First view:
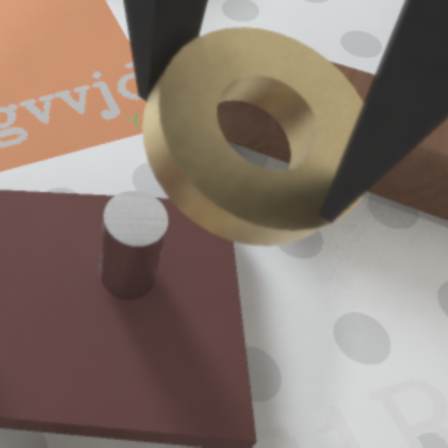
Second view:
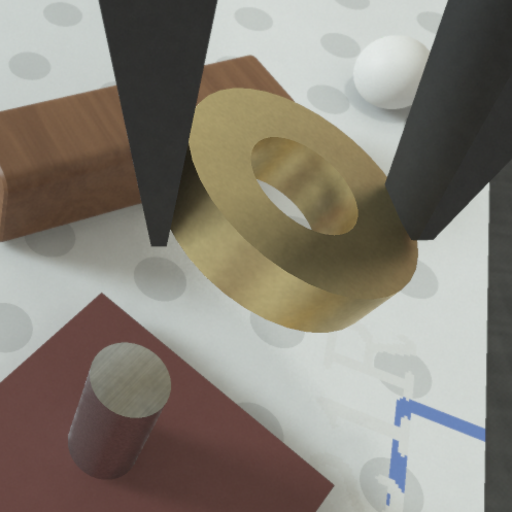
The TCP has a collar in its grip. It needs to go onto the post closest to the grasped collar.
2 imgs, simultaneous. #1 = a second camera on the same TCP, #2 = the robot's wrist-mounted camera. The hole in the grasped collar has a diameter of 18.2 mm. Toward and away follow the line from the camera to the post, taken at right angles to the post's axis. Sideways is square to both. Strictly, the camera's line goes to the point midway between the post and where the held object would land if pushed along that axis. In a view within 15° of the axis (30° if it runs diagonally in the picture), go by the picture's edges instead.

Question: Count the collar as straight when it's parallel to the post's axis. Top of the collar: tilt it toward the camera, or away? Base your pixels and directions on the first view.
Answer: Away

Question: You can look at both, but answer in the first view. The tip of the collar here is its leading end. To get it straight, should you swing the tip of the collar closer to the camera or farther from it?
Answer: closer

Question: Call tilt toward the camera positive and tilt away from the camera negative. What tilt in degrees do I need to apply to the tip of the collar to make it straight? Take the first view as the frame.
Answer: +9°

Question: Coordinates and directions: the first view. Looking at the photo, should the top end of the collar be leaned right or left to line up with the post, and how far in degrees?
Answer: Left, 15°

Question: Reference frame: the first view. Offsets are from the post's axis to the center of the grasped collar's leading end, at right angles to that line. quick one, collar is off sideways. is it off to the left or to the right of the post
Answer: to the right

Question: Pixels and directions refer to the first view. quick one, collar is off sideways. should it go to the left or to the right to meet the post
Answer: to the left
